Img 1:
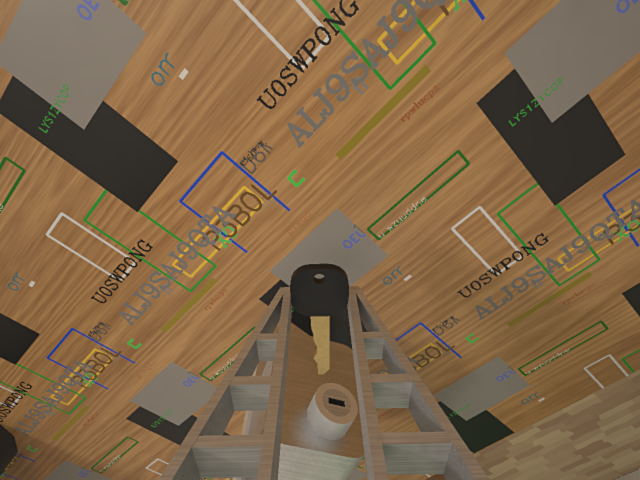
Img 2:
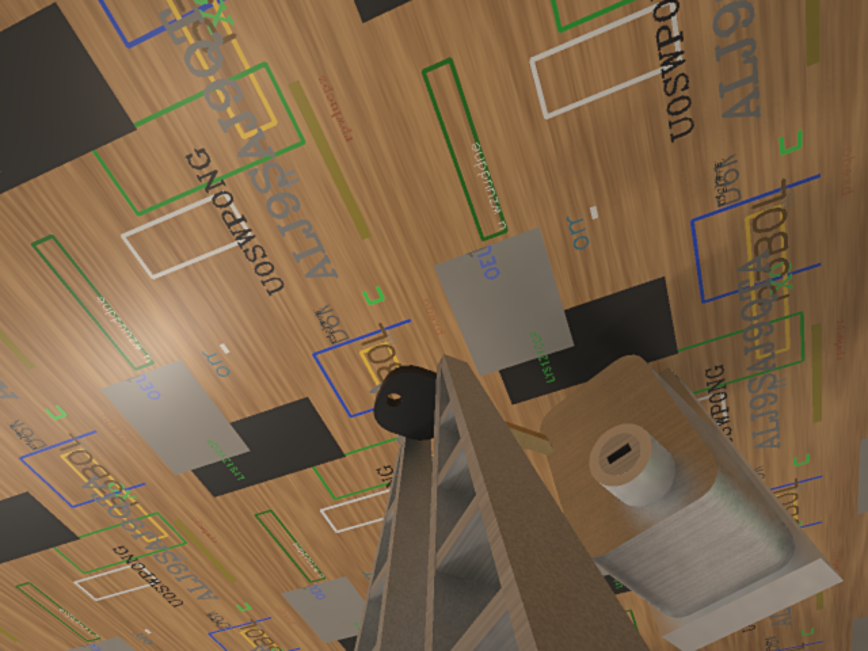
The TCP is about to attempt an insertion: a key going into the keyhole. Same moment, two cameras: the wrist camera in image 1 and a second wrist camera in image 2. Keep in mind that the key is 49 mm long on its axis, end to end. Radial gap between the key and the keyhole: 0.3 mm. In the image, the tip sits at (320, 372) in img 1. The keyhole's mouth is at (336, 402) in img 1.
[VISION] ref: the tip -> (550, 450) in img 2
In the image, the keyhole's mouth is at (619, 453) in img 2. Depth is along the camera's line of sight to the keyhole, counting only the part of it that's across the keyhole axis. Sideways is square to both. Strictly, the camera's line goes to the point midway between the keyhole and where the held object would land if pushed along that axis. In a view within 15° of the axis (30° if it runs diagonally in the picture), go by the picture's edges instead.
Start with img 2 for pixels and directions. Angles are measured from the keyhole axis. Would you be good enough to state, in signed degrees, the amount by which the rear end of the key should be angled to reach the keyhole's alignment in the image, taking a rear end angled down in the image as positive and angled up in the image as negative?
-19°
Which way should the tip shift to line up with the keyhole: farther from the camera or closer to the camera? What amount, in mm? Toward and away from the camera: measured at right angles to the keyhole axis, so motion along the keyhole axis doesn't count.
Closer, 4.6 mm
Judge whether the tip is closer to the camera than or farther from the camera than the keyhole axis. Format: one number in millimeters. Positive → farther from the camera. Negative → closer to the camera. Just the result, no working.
4.6
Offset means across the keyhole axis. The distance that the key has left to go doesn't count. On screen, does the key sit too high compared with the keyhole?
No
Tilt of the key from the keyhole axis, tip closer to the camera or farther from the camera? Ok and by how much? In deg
Closer, 7°
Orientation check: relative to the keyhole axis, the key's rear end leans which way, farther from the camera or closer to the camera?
Farther
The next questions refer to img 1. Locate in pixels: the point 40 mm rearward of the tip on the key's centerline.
(319, 288)
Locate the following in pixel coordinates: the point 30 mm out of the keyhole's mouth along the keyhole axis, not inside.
(364, 351)
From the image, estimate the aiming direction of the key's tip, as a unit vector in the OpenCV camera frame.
[0.01, 0.88, 0.48]
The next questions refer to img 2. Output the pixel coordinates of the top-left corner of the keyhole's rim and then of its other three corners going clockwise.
(606, 457), (628, 442), (632, 450), (609, 465)
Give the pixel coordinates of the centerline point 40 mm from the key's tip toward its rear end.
(412, 402)
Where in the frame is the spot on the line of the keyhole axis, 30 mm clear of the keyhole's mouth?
(546, 391)
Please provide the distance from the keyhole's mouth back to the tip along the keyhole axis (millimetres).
14.1 mm
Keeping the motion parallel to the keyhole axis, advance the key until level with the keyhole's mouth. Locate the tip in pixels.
(583, 476)
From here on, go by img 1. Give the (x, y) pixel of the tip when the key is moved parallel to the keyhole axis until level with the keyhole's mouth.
(309, 395)
